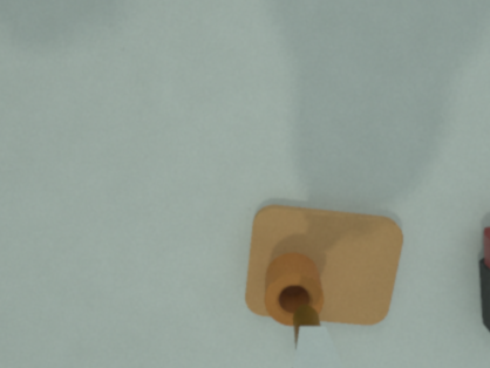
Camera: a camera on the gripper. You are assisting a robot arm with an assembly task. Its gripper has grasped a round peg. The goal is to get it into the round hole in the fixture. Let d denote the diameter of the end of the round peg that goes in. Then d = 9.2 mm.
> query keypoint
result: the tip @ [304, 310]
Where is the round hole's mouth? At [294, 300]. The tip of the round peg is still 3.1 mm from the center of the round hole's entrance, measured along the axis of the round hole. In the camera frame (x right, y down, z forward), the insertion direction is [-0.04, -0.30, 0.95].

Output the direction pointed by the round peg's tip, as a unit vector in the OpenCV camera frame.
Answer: [-0.05, -0.25, 0.97]
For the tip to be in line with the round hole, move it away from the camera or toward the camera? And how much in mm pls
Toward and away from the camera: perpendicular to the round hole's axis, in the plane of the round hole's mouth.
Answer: toward, 3 mm
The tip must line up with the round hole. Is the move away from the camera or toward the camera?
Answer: toward
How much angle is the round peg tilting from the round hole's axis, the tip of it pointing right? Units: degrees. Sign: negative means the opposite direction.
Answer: -1
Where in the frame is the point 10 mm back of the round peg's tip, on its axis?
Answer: [306, 324]
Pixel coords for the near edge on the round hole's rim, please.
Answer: [292, 286]
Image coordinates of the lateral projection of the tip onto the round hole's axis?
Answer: [294, 304]
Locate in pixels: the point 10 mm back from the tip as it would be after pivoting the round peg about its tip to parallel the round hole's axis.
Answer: [306, 325]
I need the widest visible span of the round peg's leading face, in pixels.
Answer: 15 px
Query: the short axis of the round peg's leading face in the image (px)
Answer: 13 px
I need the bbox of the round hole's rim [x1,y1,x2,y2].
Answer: [278, 286, 310, 314]
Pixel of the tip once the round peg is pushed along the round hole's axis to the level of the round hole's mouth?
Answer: [304, 306]
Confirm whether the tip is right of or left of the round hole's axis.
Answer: right
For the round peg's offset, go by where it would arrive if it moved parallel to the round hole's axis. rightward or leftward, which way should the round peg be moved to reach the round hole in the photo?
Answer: leftward
